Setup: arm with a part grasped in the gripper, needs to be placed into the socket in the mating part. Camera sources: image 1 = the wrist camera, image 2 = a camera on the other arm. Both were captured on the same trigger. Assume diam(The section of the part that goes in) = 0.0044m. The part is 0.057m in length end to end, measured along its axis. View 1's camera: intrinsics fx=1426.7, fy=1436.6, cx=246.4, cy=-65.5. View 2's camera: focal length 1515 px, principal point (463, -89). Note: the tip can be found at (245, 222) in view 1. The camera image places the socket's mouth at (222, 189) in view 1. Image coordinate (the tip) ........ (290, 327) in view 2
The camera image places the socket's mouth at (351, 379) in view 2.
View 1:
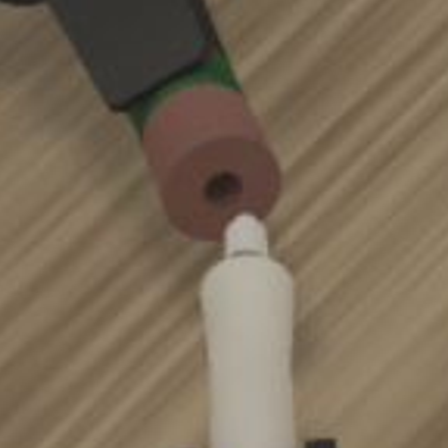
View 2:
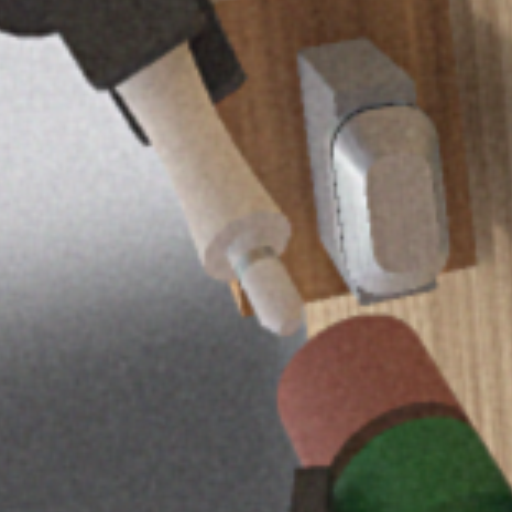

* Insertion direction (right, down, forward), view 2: [0.41, 0.39, -0.82]
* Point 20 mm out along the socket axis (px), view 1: (270, 301)
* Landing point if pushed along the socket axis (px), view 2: (327, 399)
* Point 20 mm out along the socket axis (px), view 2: (281, 249)

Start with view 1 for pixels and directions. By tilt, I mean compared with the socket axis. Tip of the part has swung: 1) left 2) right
2
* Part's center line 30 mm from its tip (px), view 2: (178, 118)
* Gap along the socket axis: 10 mm
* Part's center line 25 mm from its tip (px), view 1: (251, 400)

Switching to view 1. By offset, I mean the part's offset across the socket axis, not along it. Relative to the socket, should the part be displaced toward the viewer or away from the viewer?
Away from the viewer

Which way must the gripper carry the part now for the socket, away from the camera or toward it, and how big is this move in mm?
Away from the camera, 3 mm.
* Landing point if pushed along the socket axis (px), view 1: (221, 169)

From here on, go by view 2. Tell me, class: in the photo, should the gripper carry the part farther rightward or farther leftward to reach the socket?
It should carry it farther rightward.

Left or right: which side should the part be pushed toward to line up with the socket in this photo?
right
